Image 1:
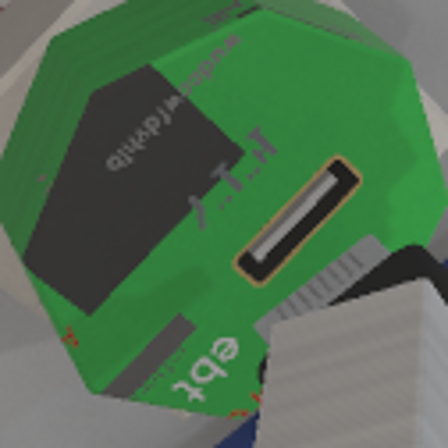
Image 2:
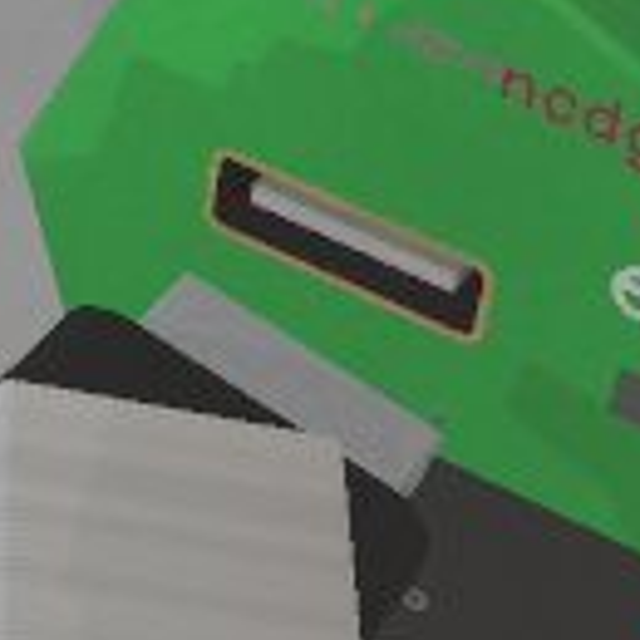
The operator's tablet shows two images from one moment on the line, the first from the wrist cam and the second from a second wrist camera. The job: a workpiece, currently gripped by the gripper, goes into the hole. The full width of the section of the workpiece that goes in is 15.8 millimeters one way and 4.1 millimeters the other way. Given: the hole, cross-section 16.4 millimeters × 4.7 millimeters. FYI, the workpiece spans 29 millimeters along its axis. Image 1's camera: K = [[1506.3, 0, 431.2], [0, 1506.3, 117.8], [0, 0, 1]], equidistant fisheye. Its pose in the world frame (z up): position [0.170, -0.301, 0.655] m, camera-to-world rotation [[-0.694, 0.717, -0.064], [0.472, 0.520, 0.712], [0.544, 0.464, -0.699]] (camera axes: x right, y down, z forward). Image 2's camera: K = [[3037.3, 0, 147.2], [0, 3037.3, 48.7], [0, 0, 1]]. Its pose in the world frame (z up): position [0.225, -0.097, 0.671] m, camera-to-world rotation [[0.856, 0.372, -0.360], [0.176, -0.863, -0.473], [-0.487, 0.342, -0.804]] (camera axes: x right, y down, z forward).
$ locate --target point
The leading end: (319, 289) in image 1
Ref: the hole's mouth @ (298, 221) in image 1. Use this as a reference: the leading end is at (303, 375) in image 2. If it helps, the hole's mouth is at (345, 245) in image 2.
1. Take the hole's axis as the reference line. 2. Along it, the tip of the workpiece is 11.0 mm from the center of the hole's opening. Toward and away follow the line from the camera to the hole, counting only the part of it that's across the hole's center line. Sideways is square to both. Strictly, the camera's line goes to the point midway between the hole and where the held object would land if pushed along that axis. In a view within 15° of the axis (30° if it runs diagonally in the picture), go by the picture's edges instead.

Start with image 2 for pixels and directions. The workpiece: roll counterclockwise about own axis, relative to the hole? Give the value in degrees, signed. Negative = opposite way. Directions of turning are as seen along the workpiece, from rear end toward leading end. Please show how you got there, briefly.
Across its leading end, its midline runs from (177, 294) to (432, 457)
Matched to the hole, that would run from (172, 313) to (439, 439)
So it's rolled about 10° clockwise
=> -10
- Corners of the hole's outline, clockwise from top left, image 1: (336, 156), (361, 180), (260, 284), (234, 263)
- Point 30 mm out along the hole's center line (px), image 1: (425, 359)
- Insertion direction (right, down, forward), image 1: [-0.48, -0.39, 0.79]
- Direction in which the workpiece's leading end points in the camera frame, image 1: [-0.48, -0.39, 0.79]
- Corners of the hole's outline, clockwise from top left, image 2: (221, 153), (487, 271), (471, 338), (211, 219)
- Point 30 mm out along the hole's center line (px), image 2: (56, 560)
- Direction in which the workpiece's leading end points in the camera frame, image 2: [0.51, -0.45, 0.73]
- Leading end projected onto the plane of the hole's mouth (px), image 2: (397, 267)
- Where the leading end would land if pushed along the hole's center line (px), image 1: (278, 242)
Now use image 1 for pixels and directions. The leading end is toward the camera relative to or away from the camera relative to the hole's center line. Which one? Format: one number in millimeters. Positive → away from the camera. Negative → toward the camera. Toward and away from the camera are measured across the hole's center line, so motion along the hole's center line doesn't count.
0.4
